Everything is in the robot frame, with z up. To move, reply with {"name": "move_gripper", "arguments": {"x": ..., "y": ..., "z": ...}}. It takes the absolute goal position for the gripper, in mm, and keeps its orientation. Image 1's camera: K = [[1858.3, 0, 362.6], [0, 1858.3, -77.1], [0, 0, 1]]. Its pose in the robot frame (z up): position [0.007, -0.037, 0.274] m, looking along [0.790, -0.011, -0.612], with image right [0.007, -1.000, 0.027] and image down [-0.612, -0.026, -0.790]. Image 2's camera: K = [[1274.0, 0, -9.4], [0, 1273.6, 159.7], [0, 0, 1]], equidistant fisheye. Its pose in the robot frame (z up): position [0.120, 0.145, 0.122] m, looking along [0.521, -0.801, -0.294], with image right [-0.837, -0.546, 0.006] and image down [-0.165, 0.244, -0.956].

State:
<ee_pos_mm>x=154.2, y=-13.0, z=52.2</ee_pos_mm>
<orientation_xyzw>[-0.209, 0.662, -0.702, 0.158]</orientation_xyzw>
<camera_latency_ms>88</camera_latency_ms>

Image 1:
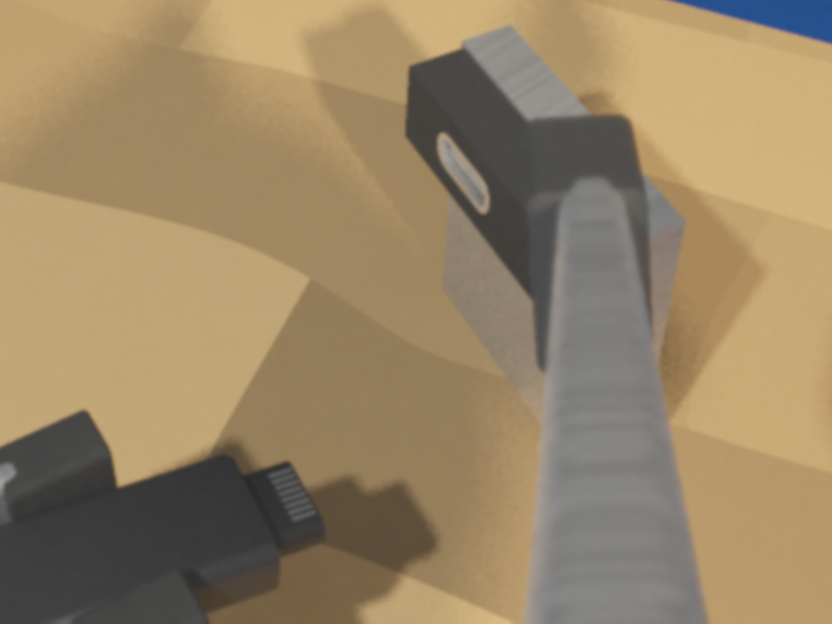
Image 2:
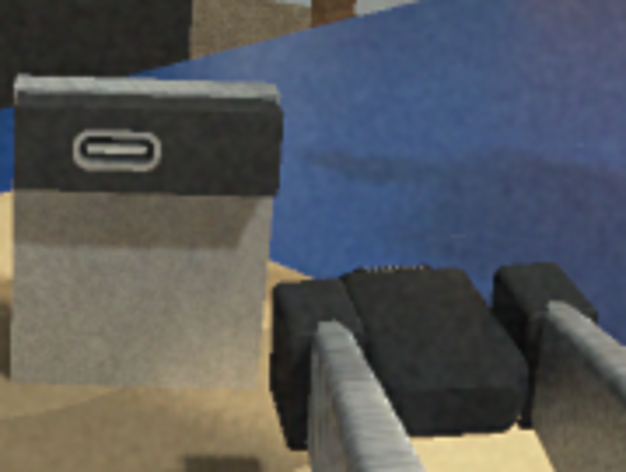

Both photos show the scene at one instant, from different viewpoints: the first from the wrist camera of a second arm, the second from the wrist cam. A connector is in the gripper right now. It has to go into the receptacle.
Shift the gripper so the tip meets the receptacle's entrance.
{"name": "move_gripper", "arguments": {"x": 214.8, "y": -36.9, "z": 56.6}}
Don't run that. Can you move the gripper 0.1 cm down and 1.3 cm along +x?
{"name": "move_gripper", "arguments": {"x": 167.2, "y": -13.0, "z": 51.2}}
